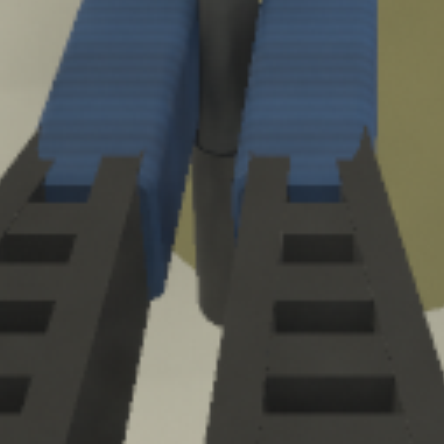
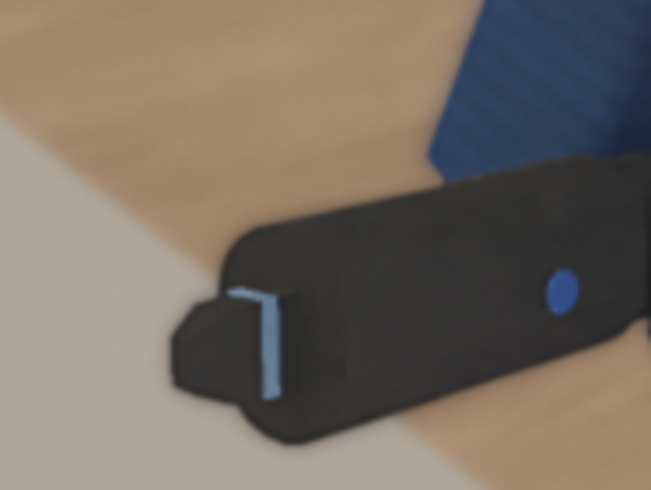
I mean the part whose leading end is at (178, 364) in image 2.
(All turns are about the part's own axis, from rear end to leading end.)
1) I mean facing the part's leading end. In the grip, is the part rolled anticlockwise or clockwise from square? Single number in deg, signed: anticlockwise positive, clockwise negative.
25
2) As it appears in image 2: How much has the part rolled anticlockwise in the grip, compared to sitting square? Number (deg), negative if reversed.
25
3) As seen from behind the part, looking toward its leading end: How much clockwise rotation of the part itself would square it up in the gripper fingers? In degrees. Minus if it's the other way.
-25
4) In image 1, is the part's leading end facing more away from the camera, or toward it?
away
